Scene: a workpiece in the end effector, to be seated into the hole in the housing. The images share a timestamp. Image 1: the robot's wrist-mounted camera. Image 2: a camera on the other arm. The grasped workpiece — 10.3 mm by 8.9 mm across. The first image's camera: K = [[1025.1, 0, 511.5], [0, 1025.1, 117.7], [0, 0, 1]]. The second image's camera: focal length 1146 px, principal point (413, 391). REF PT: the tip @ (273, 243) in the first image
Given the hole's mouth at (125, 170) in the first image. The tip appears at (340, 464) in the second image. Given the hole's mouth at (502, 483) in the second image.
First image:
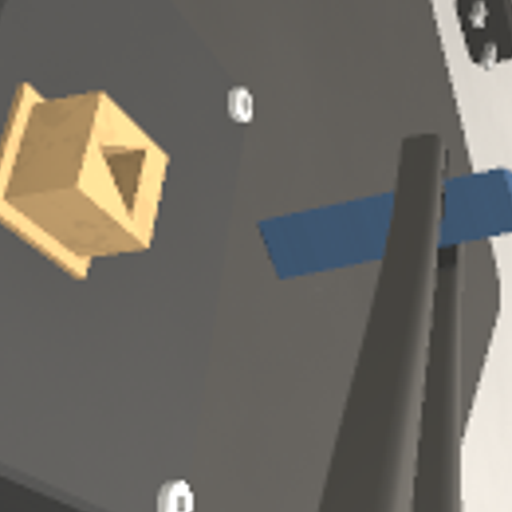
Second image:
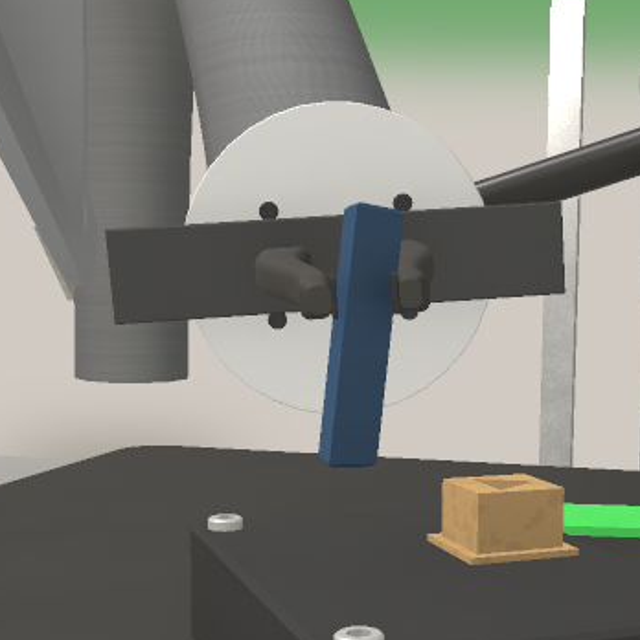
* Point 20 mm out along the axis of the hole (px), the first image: (263, 147)
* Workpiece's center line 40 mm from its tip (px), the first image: (506, 193)
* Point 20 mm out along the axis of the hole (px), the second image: (505, 371)
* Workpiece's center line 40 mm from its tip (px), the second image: (367, 219)
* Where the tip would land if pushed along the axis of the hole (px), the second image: (340, 499)
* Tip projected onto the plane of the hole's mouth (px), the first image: (240, 248)
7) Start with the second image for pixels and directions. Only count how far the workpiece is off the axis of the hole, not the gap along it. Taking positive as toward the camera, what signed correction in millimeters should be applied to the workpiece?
-17.0 mm
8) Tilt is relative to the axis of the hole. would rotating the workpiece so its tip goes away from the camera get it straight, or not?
yes
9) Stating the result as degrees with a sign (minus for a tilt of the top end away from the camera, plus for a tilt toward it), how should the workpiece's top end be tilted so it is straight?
+2°
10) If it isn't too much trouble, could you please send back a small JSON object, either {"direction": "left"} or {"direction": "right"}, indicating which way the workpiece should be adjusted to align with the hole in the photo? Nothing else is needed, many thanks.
{"direction": "right"}
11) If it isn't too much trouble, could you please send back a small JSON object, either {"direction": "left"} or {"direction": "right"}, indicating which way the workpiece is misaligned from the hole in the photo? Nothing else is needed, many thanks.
{"direction": "left"}
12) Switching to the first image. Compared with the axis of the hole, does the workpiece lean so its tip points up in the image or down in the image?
Down
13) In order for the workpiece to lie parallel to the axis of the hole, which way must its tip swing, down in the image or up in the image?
Up
